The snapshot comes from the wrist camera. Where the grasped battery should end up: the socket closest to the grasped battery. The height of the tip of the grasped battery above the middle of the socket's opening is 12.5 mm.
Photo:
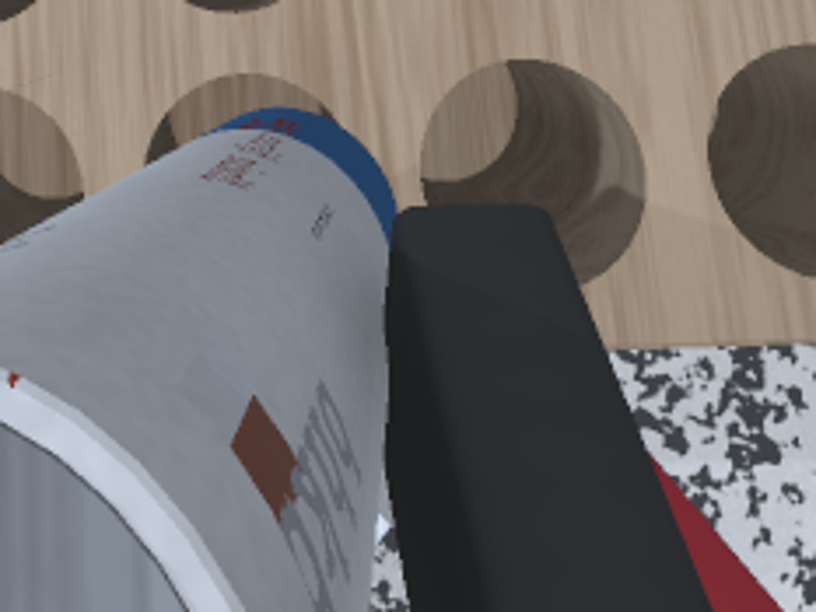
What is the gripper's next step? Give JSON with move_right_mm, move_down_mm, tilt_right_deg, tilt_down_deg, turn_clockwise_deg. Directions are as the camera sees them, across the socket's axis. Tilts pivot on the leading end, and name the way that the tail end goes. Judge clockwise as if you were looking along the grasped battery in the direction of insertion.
{"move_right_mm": -3.1, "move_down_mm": -0.3, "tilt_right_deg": 11, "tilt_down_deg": 4, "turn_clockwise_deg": 0}
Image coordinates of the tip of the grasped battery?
(286, 225)
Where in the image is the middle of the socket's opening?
(250, 185)
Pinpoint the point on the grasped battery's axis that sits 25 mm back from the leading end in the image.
(236, 301)
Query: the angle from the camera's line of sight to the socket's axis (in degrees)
13.9°
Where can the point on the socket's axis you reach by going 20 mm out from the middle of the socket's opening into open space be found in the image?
(254, 247)
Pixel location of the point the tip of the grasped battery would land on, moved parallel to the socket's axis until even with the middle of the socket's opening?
(279, 189)
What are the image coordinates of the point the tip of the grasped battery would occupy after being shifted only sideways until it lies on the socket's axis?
(252, 220)
